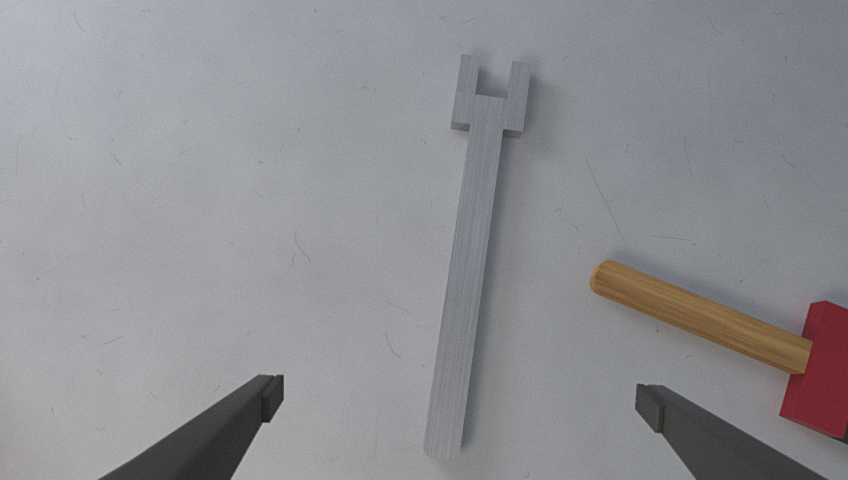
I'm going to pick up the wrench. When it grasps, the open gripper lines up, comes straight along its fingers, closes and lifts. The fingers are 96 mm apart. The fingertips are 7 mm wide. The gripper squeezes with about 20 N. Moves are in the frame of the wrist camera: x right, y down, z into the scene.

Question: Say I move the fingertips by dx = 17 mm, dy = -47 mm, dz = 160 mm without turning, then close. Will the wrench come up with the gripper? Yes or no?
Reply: No

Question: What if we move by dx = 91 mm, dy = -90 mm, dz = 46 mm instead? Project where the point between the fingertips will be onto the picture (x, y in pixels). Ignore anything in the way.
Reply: [711, 100]

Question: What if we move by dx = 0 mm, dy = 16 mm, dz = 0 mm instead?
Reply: [459, 448]

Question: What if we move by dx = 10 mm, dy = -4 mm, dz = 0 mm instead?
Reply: [495, 376]

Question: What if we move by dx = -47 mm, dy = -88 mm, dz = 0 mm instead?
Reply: [286, 70]

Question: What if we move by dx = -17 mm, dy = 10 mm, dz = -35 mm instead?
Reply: [392, 479]

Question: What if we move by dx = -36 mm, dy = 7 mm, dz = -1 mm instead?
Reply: [329, 419]
